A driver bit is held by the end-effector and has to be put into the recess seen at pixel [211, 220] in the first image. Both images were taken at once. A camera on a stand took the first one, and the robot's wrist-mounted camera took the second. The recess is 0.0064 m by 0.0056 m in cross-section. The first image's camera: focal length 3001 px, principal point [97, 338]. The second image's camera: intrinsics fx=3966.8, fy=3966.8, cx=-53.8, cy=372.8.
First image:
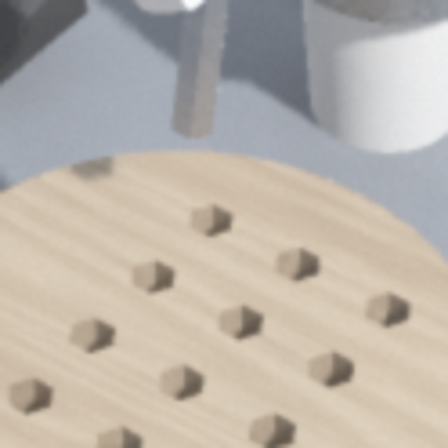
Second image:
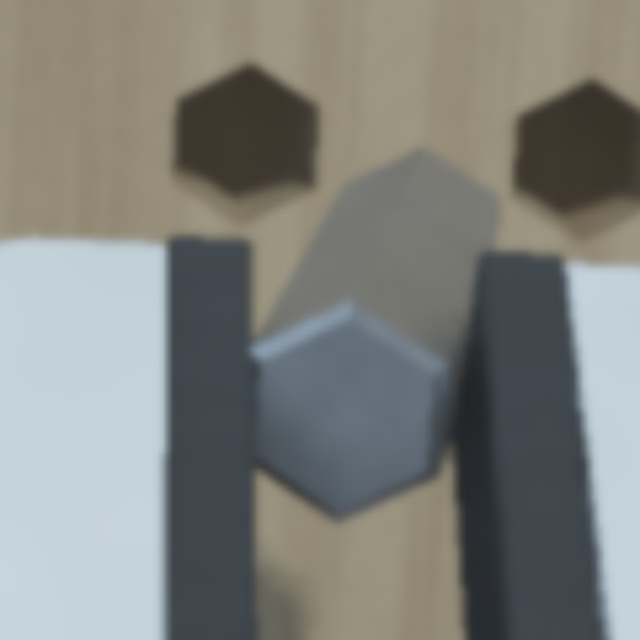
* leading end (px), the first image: [192, 127]
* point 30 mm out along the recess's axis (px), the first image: [215, 45]
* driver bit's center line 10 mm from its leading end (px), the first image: [200, 61]
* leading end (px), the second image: [418, 232]
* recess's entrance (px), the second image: [245, 144]
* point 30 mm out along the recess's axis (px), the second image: [285, 283]
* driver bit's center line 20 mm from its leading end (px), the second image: [373, 343]
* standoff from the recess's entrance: 20 mm
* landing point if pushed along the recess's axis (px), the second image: [375, 146]
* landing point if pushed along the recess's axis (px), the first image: [190, 242]

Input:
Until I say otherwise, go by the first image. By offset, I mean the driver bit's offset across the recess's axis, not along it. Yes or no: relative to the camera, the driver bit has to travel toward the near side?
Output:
No

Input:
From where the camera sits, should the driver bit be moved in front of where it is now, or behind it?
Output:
behind

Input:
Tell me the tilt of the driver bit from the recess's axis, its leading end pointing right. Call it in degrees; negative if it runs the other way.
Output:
-5

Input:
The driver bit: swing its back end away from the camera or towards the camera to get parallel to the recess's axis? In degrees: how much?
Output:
7° towards
